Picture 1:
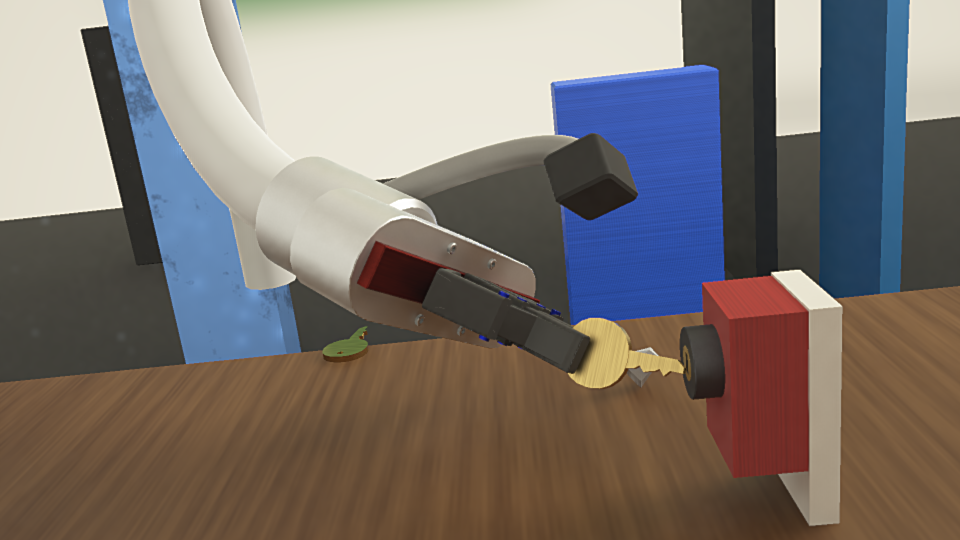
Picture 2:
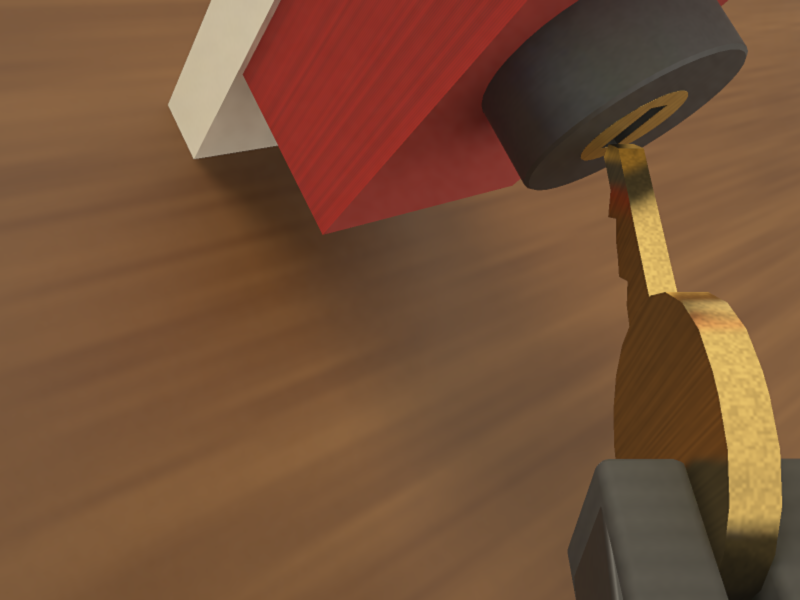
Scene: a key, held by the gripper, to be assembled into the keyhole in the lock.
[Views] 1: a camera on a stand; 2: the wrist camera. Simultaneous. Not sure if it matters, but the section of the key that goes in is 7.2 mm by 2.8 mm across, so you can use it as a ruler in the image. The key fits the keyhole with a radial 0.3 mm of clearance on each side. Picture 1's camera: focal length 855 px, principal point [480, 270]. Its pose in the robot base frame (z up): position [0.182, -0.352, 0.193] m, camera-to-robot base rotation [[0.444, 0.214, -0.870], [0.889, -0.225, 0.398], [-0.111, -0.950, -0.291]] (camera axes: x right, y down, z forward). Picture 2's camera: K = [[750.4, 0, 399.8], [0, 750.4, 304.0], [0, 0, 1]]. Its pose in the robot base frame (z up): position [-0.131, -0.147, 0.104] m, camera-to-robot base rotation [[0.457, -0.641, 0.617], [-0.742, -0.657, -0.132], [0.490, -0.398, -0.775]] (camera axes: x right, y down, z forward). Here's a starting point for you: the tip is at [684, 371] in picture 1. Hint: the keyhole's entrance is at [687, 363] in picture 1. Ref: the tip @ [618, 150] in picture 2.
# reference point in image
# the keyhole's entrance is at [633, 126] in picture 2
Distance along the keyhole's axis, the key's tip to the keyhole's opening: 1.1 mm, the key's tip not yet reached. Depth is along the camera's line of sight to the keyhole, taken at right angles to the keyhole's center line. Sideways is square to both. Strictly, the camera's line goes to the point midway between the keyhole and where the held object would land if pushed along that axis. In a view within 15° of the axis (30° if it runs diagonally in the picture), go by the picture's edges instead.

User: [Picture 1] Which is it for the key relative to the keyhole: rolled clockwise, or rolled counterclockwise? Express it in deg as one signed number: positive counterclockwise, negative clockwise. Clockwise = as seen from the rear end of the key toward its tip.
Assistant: +27.8
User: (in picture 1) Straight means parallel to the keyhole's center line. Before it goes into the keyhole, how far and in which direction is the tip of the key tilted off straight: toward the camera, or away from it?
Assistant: 28.8° toward the camera
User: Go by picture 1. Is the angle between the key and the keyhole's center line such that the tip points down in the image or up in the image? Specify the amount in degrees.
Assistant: Down, 16.3°
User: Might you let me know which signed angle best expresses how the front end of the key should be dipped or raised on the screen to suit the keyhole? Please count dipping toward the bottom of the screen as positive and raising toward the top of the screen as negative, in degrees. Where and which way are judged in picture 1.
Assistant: -16.3°
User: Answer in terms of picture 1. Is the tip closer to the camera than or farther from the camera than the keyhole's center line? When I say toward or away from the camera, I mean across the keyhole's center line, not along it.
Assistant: Farther
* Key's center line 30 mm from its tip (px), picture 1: [610, 356]
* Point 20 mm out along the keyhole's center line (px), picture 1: [633, 368]
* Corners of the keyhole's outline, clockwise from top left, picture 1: [685, 351], [687, 355], [688, 374], [686, 370]
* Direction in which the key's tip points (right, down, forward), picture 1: [0.83, 0.13, -0.54]
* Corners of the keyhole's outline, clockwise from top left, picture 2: [600, 148], [650, 107], [667, 104], [617, 144]
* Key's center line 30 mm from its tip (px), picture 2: [667, 387]
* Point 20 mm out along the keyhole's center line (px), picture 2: [725, 281]
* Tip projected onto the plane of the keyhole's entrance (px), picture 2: [613, 142]
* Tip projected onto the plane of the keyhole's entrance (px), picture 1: [687, 370]
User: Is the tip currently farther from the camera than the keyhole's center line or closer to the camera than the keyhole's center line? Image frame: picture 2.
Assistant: Farther
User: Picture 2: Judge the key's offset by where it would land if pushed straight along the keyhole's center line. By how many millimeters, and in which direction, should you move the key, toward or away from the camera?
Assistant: 1.6 mm toward the camera
